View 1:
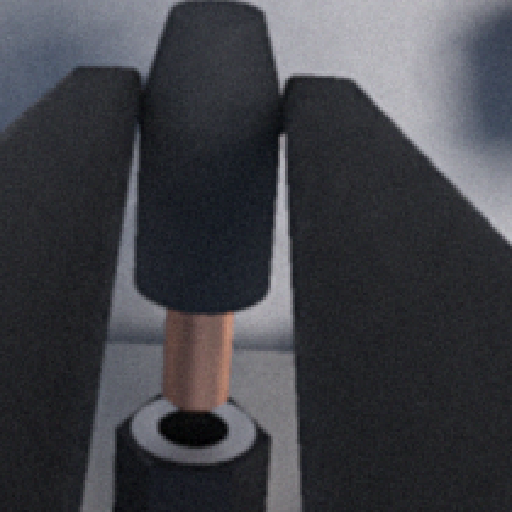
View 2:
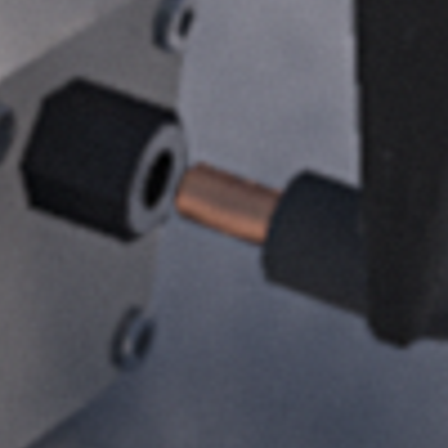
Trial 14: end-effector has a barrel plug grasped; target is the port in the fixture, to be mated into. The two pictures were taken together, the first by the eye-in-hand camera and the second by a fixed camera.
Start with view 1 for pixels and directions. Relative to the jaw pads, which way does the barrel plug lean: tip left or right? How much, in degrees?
0°

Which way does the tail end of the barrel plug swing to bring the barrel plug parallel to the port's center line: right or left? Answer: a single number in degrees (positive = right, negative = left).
0

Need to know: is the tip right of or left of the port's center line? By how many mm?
0.0 mm
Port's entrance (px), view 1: [193, 428]
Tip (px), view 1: [194, 400]
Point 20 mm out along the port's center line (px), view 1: [203, 211]
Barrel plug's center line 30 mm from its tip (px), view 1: [214, 56]
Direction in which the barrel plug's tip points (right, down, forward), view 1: [-0.02, 0.91, 0.41]
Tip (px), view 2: [184, 187]
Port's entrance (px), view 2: [157, 179]
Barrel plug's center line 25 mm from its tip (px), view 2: [428, 277]
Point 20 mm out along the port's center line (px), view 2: [352, 248]
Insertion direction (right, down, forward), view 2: [-0.84, -0.27, 0.47]
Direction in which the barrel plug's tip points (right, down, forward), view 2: [-0.83, -0.27, 0.48]
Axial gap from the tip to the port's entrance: 2.8 mm
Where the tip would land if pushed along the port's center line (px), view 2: [157, 178]
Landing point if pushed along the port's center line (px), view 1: [193, 429]
